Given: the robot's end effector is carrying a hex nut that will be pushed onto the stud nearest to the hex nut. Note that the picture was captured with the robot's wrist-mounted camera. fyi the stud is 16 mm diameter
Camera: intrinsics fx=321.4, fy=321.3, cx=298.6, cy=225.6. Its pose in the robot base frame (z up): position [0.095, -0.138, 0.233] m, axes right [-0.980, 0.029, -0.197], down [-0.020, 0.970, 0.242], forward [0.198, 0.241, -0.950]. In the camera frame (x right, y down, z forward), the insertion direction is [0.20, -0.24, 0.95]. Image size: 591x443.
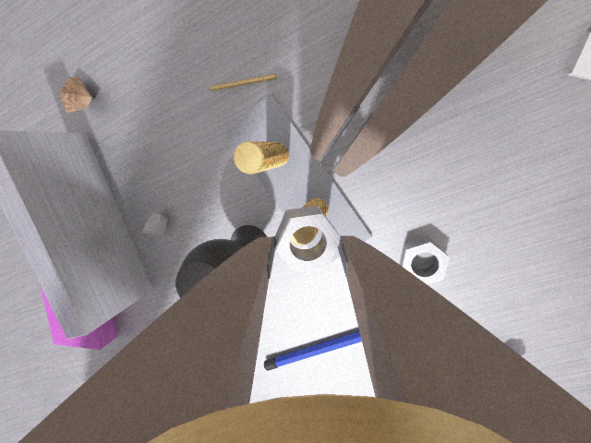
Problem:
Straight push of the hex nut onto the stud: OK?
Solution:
Not yet. Swing the hex nut's rear end 16° left and 4° up in the image, pivoting on its leading end. Shift the hex nut 3.5 mm left and 1.0 mm down in the image. Then guide it straight on.
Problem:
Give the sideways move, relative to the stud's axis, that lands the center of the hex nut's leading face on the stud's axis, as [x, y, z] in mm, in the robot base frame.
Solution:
[3.5, 0.9, 0.0]
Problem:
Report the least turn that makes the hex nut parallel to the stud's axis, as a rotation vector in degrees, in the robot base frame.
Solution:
[5, 16, 0]
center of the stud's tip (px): (300,230)
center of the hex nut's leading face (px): (304,233)
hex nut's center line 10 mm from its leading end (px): (307,241)
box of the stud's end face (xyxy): [286, 216, 314, 244]
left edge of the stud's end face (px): (286,230)
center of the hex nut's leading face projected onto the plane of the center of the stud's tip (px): (307,229)
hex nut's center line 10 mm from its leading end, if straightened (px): (300,239)
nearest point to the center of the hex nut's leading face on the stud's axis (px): (297,235)
